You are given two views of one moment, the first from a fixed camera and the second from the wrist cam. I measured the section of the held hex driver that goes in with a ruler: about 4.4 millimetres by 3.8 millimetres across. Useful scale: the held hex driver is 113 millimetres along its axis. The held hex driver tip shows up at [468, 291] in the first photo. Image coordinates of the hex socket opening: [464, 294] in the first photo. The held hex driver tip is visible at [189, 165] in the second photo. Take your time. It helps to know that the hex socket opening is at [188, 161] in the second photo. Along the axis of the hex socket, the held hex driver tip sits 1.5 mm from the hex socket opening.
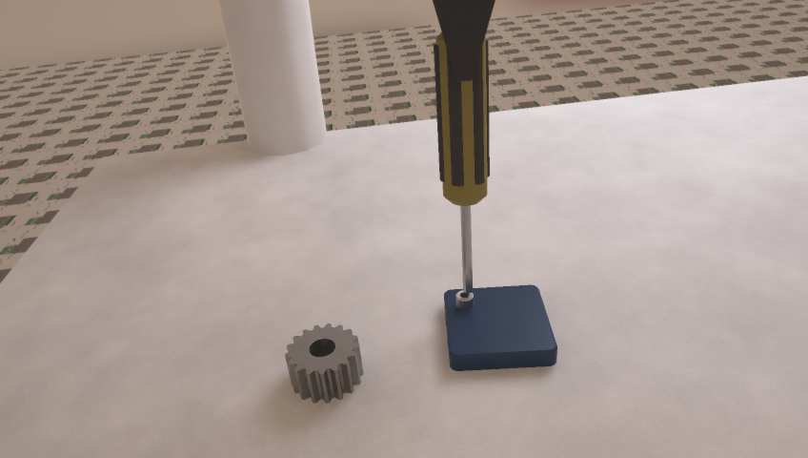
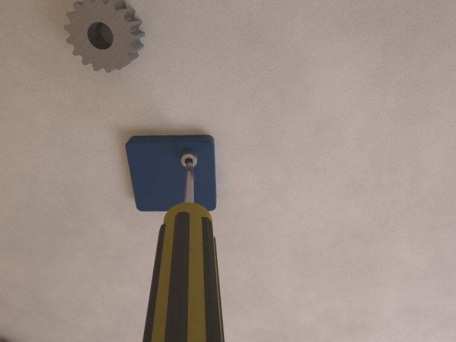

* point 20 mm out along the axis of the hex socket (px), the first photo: [463, 257]
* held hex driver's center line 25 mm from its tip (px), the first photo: [466, 241]
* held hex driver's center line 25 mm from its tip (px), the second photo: [188, 191]
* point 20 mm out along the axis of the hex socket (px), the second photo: [183, 181]
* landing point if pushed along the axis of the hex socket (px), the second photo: [189, 164]
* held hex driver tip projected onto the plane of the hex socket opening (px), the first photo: [468, 294]
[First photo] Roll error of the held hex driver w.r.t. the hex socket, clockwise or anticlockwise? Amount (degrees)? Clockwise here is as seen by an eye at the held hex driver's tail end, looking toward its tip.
Hard to tell from this view: probably between 23 degrees clockwise and 4 degrees anticlockwise. A closer look or another angle would help.
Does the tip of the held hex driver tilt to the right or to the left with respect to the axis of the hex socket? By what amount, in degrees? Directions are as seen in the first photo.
0 degrees
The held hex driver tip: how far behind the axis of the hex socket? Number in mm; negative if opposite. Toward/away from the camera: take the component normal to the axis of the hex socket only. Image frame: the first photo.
0.6
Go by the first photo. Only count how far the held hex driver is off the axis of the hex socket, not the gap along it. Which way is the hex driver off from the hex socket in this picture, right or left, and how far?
Right, 1.5 mm
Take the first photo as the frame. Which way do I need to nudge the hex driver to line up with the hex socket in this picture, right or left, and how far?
Left, 1.5 mm
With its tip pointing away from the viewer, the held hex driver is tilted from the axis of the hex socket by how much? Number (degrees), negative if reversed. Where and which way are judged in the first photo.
-6
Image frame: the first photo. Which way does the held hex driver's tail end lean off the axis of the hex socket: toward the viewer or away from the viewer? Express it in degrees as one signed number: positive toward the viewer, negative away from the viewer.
-6
